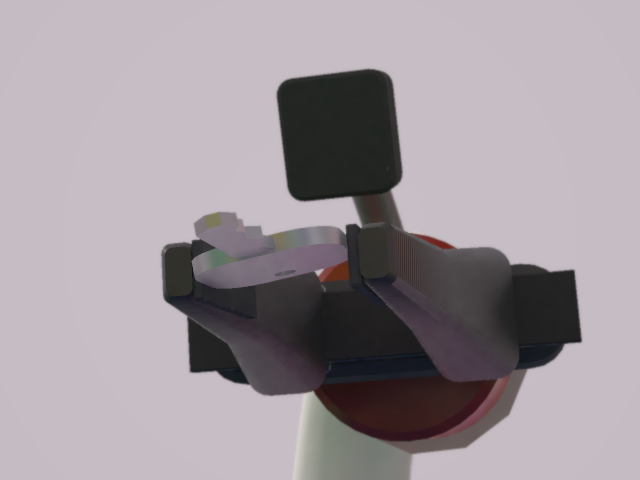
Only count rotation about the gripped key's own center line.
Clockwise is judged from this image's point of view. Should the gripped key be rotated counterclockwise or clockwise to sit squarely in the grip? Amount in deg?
Clockwise, 8 degrees
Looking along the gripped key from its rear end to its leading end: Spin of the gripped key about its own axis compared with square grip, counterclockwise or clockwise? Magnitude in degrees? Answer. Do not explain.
Clockwise, 8 degrees
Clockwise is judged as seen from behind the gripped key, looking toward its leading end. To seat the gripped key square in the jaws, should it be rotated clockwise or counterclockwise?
Counterclockwise
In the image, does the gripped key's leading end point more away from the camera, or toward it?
Toward
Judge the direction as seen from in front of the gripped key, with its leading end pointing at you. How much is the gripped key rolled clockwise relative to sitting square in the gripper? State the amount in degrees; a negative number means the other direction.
-8
